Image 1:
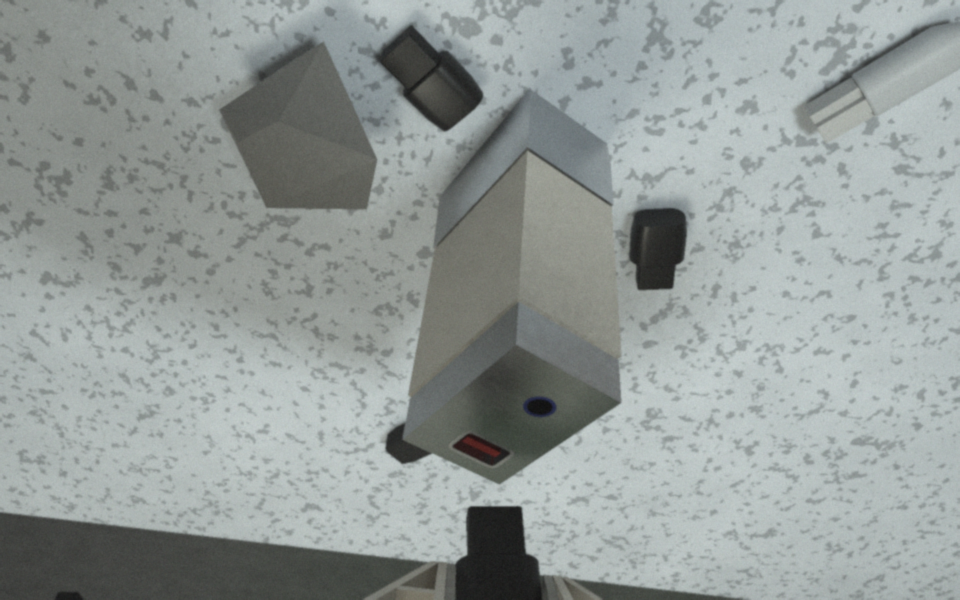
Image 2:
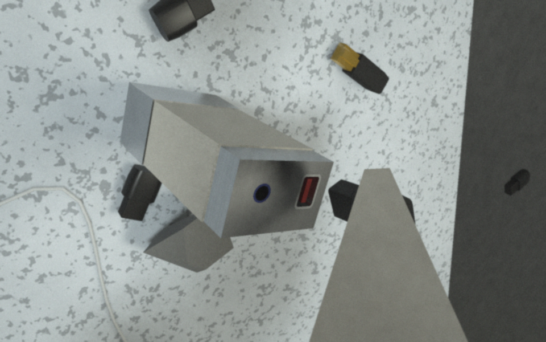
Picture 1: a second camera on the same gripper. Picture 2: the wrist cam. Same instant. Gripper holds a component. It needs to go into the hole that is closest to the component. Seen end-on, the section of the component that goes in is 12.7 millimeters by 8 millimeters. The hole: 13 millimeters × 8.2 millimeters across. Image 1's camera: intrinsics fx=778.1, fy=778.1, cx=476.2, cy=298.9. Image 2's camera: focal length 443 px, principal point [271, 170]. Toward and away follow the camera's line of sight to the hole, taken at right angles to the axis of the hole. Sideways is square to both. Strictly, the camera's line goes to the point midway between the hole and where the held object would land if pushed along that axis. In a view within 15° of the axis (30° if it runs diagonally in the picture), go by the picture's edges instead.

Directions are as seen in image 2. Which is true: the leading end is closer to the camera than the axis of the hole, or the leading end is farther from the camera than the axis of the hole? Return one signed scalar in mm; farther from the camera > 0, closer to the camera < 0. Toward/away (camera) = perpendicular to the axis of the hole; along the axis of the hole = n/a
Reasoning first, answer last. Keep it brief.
Image 2: leading end at [337, 197], hole at [307, 191]
Image 1: leading end at [493, 512], hole at [481, 449]
Let g be the gap along the axis, d the offset away from image 2's camera, and s the offset downward in image 2
s ≈ -4.1 mm
In image 2 it looks 10.4 mm out along the axis: 0.76 g + 0.65 d + 0.01 s = 10.4
In image 1 it looks 4.3 mm across the axis (right is positive): -0.83 d - 0.56 s = 4.3
Solving: g = 15.8 mm, d = -2.4 mm
Answer: -2.4
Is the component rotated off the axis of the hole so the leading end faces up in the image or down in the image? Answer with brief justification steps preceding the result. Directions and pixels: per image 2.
Leading end at [337, 197]
10 mm back along its center line: [359, 205]
If it were straight, that would be at [357, 210]
The difference has a component of 4.3 px up in the image
At about 2.87 px/mm, that's 4.3 / 2.87 = 1.5 mm
Its back end leans asin(1.5 / 10) = 9° that way, so its leading end points down in the image
Answer: Down
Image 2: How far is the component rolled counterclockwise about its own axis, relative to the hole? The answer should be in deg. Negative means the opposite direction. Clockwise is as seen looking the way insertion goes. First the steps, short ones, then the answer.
Across its leading end, its midline runs from [330, 203] to [345, 192]
Matched to the hole, that would run from [330, 198] to [345, 197]
So it's rolled about 30° counterclockwise
Answer: 30
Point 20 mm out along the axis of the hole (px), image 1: [474, 523]
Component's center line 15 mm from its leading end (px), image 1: [497, 576]
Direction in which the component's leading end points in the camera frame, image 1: [-0.04, -0.77, 0.64]
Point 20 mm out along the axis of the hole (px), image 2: [343, 214]
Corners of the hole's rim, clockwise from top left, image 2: [304, 176], [319, 176], [310, 206], [295, 207]
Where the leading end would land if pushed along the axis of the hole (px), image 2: [310, 180]
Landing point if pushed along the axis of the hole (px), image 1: [497, 456]
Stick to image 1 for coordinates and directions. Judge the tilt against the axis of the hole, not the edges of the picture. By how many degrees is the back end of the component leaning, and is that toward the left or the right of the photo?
7°, toward the right.
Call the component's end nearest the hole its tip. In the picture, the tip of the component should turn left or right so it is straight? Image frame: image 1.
right
